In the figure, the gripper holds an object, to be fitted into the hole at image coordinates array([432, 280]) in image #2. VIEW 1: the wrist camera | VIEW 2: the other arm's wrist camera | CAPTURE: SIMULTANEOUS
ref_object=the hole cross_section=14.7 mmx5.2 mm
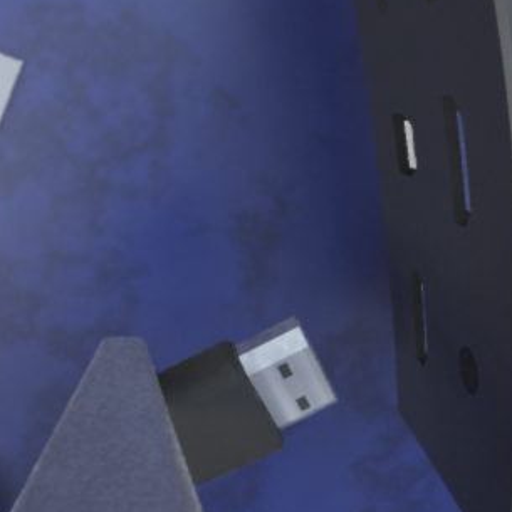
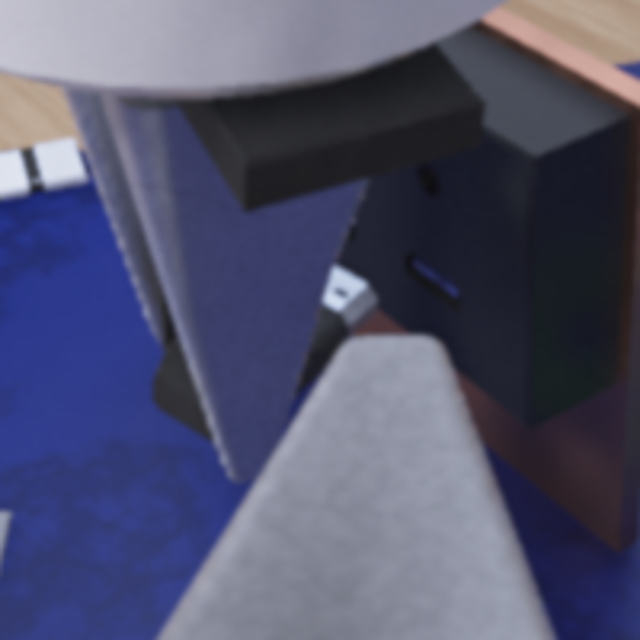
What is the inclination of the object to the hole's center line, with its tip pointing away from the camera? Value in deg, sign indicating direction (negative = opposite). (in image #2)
+14
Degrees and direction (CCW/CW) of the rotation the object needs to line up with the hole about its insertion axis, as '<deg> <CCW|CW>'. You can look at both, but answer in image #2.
11 CCW
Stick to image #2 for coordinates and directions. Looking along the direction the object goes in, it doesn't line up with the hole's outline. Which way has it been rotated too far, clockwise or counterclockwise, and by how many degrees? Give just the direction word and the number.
clockwise 11
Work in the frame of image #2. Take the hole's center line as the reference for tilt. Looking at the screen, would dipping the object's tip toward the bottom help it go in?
Yes
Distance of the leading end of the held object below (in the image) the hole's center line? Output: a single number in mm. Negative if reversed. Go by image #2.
-6
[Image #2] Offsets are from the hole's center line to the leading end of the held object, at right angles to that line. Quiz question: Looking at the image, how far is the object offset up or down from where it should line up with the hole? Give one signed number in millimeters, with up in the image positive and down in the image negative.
+6 mm
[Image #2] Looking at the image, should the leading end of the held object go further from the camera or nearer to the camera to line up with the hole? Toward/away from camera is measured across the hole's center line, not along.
further
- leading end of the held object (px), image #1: (319, 363)
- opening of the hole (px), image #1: (419, 319)
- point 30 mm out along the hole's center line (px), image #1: (216, 357)
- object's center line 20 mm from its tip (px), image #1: (185, 428)
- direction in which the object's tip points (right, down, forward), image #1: [0.87, -0.46, -0.17]
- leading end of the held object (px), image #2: (340, 279)
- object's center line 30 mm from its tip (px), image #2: (207, 391)
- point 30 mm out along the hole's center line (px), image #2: (268, 355)
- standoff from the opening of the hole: 17 mm
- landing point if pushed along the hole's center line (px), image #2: (430, 239)
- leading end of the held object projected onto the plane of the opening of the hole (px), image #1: (438, 339)
